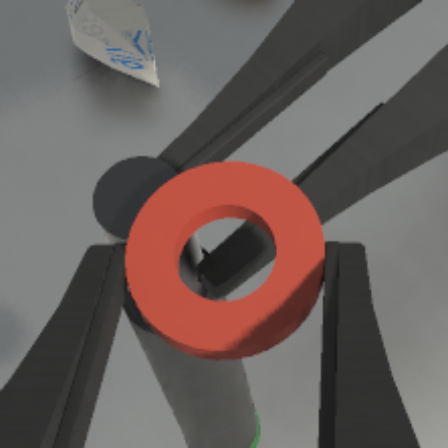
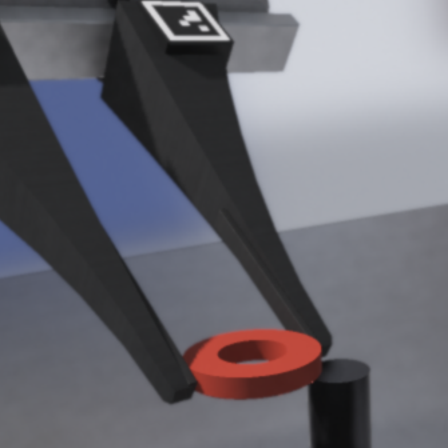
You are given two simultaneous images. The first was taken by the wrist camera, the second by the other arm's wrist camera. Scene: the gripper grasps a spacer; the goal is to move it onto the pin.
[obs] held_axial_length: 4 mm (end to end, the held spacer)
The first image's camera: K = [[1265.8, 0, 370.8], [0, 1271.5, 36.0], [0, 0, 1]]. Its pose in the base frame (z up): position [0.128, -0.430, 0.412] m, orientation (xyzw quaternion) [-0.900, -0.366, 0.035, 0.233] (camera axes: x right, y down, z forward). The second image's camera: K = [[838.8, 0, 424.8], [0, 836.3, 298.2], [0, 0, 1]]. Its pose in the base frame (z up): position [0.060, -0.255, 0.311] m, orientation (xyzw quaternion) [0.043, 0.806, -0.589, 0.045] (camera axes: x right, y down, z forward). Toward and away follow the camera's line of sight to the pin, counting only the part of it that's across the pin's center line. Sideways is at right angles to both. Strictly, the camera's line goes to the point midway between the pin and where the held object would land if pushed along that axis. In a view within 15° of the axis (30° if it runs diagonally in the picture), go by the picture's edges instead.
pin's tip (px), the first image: (138, 197)
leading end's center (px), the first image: (228, 264)
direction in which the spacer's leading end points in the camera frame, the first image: [-0.01, 0.52, 0.86]
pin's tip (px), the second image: (338, 370)
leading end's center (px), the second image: (254, 373)
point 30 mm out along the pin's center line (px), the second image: (333, 209)
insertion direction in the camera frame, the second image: [0.00, 0.96, 0.29]
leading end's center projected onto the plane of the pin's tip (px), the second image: (254, 373)
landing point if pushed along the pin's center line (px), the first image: (228, 264)
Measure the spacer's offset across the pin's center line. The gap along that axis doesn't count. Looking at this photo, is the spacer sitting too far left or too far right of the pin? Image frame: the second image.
It's sitting too far left.
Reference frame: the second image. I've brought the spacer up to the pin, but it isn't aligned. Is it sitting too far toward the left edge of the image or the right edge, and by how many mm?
The left edge, 15.2 mm
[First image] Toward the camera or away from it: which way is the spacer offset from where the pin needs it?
Toward
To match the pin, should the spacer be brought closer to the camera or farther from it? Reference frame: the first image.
Farther
